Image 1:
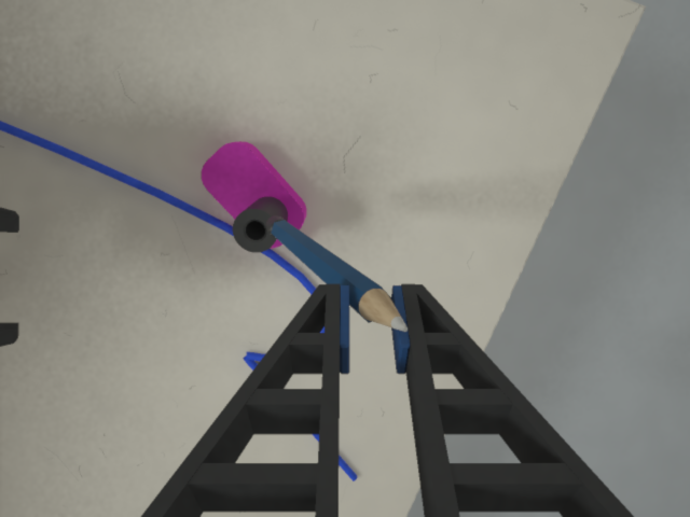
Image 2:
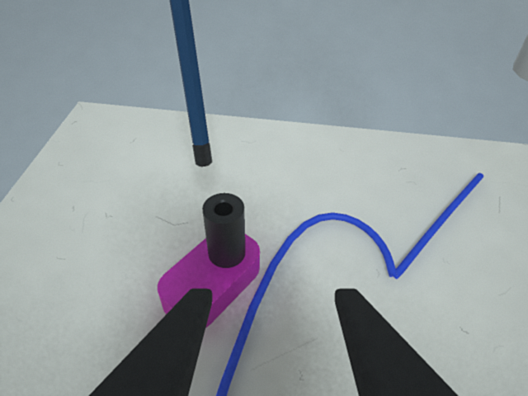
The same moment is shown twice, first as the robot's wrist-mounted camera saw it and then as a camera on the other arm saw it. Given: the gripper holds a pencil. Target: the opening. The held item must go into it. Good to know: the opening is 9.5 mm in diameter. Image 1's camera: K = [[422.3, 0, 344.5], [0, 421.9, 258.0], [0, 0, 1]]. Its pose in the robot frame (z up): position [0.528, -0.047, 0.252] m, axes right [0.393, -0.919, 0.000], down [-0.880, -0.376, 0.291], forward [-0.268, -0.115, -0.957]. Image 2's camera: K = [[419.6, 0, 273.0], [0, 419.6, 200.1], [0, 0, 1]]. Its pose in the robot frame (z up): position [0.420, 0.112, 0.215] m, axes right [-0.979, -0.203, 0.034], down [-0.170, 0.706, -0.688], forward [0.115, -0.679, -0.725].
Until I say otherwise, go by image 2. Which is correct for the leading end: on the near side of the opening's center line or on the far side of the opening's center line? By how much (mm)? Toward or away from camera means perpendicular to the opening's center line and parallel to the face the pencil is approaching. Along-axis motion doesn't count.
12.7 mm to the far side
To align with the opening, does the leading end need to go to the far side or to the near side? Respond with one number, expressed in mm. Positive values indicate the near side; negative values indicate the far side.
12.7
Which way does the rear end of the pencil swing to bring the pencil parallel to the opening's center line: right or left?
Right
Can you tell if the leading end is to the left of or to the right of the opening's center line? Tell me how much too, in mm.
7.5 mm left
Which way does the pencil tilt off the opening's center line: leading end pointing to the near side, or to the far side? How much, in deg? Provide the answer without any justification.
21° to the near side
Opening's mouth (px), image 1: (255, 231)
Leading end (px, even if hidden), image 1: (275, 225)
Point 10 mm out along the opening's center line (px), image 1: (250, 236)
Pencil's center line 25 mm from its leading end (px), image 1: (289, 236)
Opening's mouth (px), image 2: (223, 207)
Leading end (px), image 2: (204, 164)
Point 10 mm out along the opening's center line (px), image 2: (222, 194)
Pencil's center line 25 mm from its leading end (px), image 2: (196, 114)
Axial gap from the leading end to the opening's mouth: 19.2 mm
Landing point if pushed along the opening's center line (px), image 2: (207, 191)
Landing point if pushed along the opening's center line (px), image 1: (281, 216)
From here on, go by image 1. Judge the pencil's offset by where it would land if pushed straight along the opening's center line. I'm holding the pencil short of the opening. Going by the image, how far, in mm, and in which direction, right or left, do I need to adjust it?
12.9 mm, left
